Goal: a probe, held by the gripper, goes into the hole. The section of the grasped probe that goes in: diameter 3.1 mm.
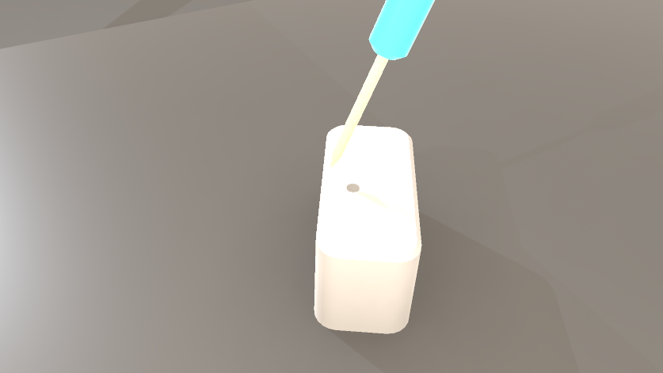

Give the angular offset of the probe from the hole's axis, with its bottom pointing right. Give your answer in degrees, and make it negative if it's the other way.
-19

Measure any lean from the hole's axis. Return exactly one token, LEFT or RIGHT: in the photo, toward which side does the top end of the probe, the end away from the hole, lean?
RIGHT

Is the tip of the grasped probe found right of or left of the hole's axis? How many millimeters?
Left, 7 mm

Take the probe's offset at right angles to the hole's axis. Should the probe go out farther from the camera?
No

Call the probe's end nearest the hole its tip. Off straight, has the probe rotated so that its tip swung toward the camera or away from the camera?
Toward the camera

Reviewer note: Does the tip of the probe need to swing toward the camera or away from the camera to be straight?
The tip needs to swing 4° away from the camera.
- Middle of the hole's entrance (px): [353, 187]
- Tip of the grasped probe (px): [331, 166]
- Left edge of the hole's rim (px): [346, 187]
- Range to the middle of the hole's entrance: 17.6 cm
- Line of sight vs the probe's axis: 58 degrees
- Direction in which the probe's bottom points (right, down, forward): [-0.35, 0.77, 0.54]
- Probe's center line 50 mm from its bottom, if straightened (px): [337, 5]
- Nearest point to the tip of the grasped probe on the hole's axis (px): [353, 176]
